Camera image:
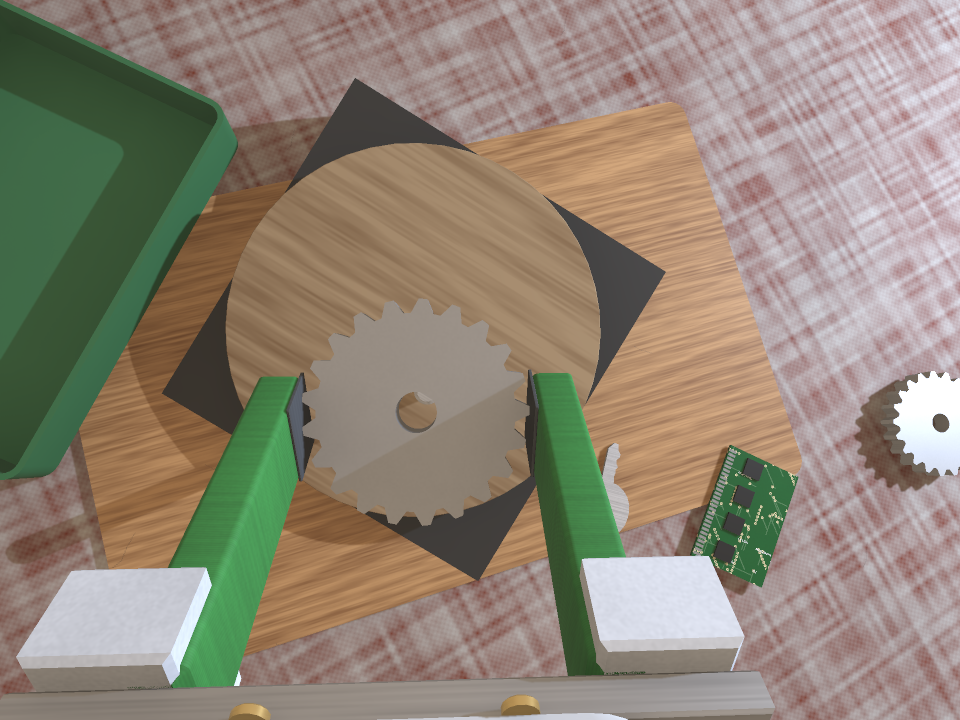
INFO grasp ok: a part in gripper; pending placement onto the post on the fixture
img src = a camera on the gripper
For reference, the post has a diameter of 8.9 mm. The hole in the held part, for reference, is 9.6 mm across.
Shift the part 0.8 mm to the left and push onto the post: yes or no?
Yes. It's already straight, so go ahead.

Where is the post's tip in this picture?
(426, 391)

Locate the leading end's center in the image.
(418, 409)

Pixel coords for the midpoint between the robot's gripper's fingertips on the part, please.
(418, 405)

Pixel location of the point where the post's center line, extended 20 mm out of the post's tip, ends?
(423, 396)

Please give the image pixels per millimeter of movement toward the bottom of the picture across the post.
2.9

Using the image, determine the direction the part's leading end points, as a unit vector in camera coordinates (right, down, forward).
[-0.04, -0.01, 1.00]

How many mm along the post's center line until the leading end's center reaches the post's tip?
Hard to tell from nearly end-on: about 46 to 69 mm. A look from the side would settle it.

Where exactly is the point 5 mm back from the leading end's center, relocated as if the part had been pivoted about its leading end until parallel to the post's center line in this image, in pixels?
(417, 411)

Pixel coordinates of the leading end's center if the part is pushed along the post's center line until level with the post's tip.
(429, 392)
